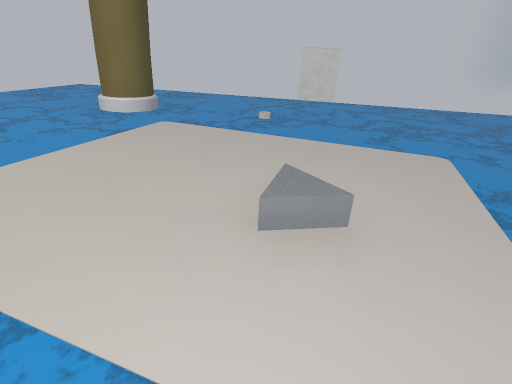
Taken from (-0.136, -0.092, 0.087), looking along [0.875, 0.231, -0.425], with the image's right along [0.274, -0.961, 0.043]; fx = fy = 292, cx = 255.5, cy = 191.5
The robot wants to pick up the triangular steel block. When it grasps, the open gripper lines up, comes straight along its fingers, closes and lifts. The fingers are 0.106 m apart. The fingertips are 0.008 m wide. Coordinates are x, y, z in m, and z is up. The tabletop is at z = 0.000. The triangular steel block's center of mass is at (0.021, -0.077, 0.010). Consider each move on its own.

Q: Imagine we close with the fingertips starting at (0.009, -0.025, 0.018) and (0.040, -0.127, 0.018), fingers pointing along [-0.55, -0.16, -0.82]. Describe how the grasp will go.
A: It slips out of the fingers as they lift.

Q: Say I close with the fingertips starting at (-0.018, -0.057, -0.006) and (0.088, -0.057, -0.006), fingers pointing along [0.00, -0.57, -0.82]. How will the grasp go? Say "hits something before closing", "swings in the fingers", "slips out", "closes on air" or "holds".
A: hits something before closing
